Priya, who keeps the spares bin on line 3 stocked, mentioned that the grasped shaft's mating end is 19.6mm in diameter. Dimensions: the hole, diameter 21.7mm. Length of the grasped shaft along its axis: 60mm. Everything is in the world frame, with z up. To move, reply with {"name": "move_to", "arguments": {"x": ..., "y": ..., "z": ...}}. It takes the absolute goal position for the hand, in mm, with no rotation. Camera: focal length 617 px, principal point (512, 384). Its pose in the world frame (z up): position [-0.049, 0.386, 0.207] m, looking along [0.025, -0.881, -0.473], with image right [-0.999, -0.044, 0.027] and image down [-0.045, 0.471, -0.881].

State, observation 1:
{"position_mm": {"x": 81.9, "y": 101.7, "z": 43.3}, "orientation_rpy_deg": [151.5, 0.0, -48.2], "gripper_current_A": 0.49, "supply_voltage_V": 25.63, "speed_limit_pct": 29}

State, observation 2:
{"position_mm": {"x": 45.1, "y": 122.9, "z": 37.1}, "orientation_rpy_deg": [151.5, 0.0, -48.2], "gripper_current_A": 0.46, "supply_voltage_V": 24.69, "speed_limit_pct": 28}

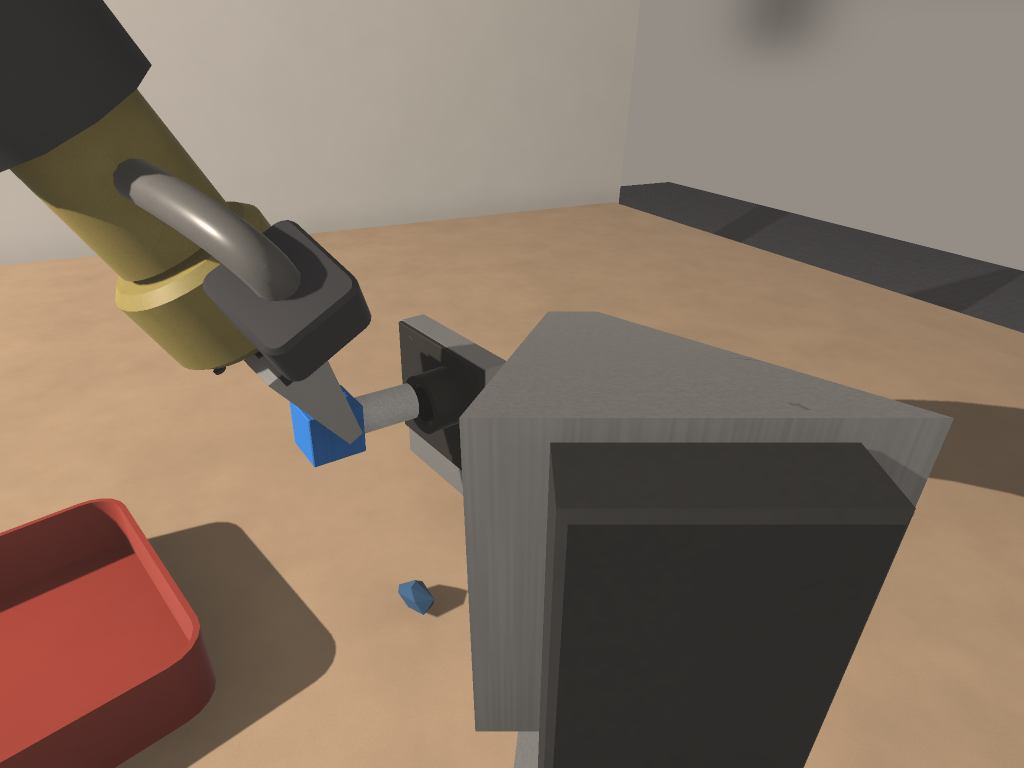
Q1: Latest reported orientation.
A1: [151.5, 0.0, -48.2]
